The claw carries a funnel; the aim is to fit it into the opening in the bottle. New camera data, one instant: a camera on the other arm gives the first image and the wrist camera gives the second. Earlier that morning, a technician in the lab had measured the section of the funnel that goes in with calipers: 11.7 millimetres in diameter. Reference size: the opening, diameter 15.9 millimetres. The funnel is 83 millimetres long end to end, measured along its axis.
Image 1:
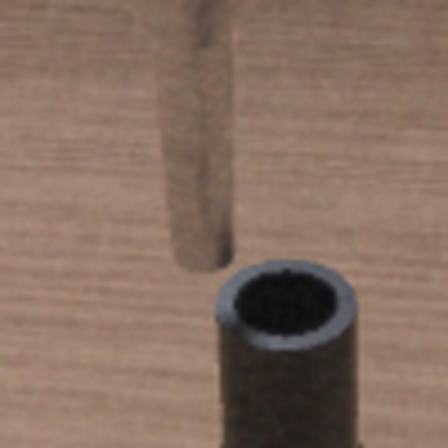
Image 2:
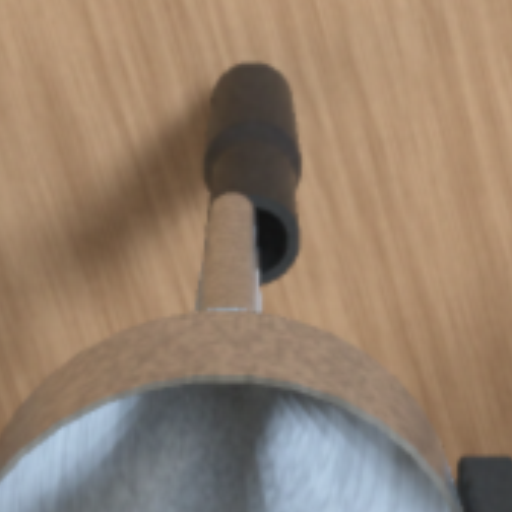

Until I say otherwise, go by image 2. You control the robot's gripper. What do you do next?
Move the funnel 4.6 mm right and 11.1 mm away from the camera. Then push it straight in.

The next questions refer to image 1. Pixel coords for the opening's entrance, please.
[286, 302]

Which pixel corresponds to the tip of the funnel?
[203, 254]

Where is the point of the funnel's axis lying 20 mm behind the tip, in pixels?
[197, 143]

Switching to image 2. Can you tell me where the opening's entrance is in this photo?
[252, 241]

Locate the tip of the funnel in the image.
[231, 214]

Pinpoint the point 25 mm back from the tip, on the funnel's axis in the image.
[228, 287]

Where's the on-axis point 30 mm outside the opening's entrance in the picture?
[253, 330]

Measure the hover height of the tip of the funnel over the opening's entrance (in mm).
9.0

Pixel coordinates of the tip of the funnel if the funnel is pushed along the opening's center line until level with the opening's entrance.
[232, 193]

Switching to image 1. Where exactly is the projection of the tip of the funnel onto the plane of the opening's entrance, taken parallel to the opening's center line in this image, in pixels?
[206, 301]

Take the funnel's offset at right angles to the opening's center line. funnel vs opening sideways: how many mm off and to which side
12.0 mm, left
